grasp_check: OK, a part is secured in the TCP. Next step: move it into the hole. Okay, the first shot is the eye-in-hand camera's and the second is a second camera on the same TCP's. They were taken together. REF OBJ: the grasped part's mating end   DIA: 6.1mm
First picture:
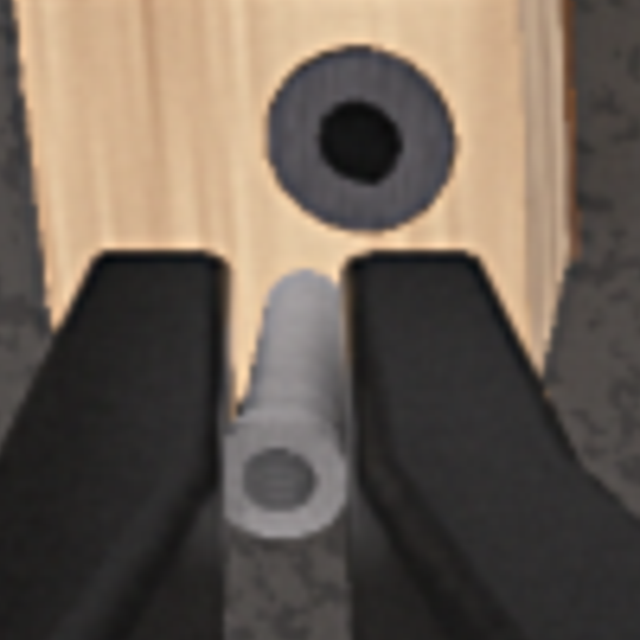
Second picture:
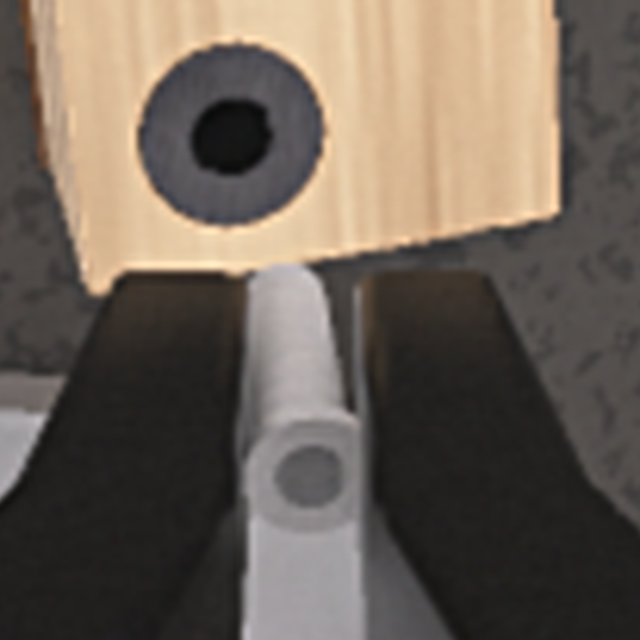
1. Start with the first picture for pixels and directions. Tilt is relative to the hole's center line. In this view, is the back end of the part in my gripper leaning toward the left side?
No
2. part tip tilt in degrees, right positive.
-10
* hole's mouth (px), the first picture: [357, 143]
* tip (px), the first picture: [305, 306]
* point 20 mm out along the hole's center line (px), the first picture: [310, 210]
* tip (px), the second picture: [284, 298]
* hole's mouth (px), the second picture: [234, 139]
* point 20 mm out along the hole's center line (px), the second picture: [280, 204]
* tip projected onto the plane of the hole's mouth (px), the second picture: [189, 141]
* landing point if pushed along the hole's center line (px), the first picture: [403, 147]
